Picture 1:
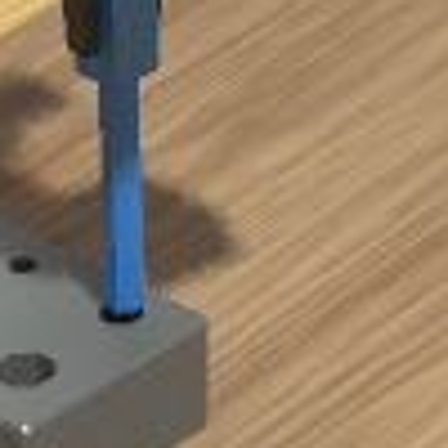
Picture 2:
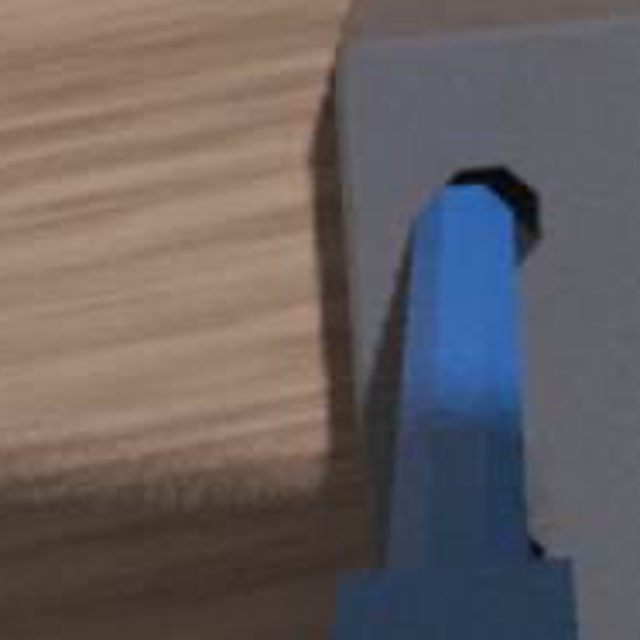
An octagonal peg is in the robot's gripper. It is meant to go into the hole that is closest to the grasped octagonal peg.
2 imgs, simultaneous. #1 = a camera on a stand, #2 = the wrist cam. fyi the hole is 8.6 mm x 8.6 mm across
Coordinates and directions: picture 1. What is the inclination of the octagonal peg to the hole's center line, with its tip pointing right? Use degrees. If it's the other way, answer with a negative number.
1
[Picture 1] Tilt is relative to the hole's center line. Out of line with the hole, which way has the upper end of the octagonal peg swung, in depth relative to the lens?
Away from the lens
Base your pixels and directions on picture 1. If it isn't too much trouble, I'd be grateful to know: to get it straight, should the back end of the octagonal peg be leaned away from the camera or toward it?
Toward
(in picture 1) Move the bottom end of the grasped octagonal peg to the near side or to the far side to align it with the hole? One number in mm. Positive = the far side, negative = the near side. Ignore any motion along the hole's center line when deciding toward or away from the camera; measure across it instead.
-1.1
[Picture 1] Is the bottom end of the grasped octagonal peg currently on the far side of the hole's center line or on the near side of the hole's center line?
far side
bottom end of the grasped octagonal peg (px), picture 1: [126, 303]
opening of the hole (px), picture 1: [120, 312]
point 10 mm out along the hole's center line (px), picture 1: [120, 269]
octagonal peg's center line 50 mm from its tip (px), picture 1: [117, 69]
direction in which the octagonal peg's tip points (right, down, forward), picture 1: [0.10, 0.77, 0.63]
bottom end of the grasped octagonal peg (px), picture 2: [464, 232]
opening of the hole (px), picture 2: [484, 224]
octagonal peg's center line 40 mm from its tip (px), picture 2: [458, 550]
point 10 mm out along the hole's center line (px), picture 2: [488, 274]
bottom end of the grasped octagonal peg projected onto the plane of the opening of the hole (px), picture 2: [464, 226]
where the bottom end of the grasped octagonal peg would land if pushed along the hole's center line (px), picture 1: [126, 309]
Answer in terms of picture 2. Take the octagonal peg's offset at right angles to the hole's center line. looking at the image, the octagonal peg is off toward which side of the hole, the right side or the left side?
the left side
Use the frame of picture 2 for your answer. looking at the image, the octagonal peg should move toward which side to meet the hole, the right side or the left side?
the right side
